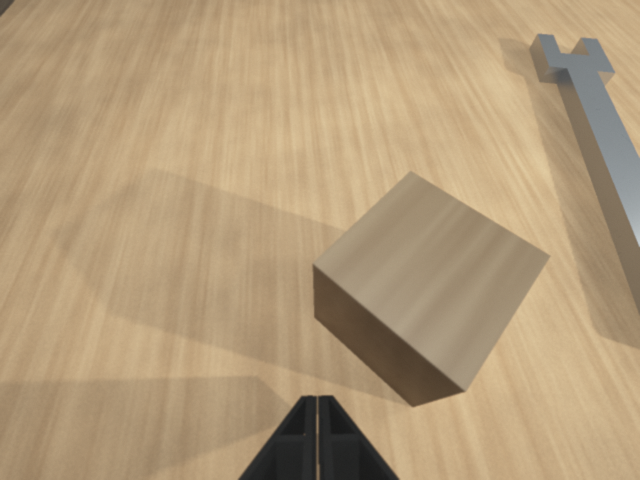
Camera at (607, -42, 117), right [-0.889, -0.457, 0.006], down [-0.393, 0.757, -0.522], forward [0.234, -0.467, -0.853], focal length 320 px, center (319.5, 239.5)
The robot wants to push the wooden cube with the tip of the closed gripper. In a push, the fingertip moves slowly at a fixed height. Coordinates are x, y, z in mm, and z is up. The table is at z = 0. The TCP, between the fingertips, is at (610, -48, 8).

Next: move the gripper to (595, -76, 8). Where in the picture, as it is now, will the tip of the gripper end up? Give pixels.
(397, 350)

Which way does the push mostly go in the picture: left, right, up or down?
right

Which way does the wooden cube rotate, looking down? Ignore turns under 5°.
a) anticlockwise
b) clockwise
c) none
a
